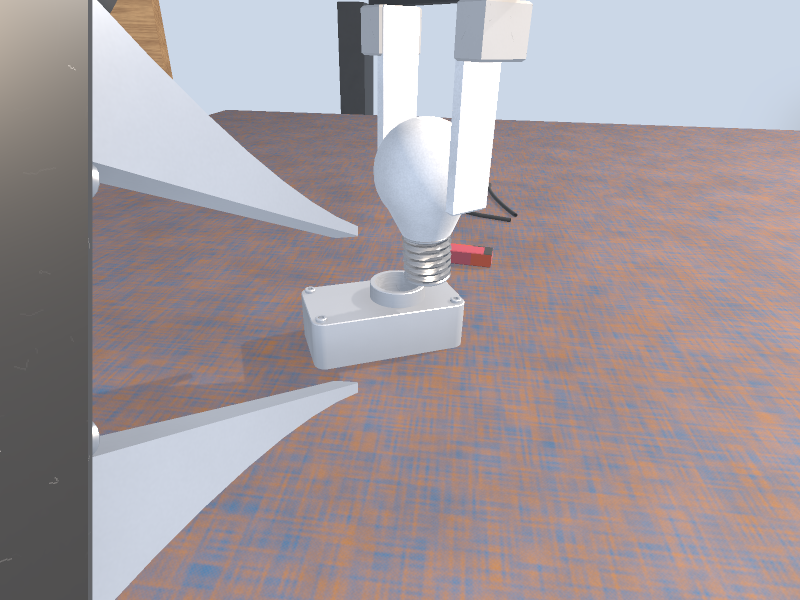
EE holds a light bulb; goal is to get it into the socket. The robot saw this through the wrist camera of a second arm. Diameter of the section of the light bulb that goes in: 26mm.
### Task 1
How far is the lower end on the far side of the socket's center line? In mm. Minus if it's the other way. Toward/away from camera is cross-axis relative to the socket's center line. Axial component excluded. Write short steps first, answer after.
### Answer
Lower end at [427, 275], socket at [397, 281]
Gap along the axis ≈ 10.9 mm
Pushed straight in, it lands at [426, 293]
Its miss has a component of 11.3 px toward the camera
Scale that way ≈ 0.78 px/mm
Offset = 11.3 / 0.78 = 14.5 mm
=> -14.5
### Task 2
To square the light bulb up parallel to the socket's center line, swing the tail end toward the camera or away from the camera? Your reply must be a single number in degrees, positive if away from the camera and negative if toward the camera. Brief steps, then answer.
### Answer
Lower end at [427, 275]
50 mm back along its center line: [425, 185]
If it were straight, that would be at [431, 183]
The difference has a component of 2.0 px toward the camera
At about 0.52 px/mm, that's 2.0 / 0.52 = 3.8 mm
Its tail end leans asin(3.8 / 50) = 4° that way, so its lower end points away from the camera
=> +4
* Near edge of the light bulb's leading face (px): [427, 286]
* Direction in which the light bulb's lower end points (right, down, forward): [0.04, 0.84, 0.54]
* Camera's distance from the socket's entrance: 28.7 cm
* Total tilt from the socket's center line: 6 deg
